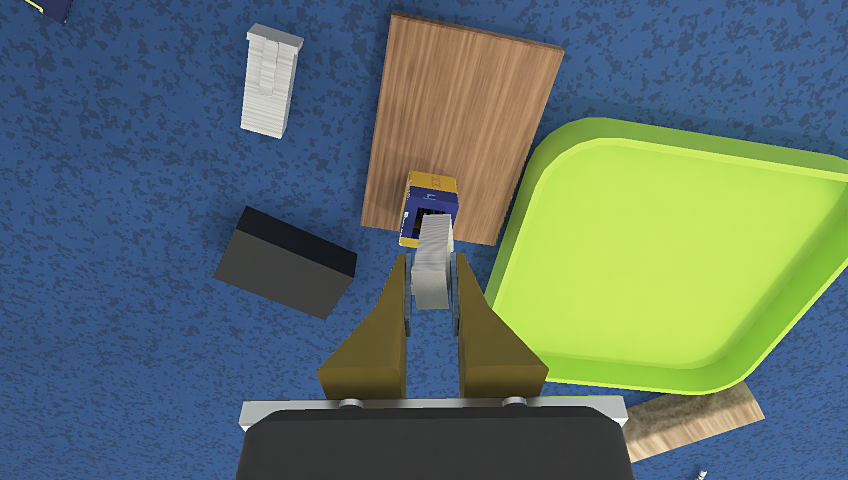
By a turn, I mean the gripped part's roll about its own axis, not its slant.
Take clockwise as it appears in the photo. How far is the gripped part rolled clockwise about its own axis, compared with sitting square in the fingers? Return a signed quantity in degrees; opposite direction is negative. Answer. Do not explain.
-5

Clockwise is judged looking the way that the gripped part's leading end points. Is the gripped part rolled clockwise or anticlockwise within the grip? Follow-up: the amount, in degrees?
5° anticlockwise

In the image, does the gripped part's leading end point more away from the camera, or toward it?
Away
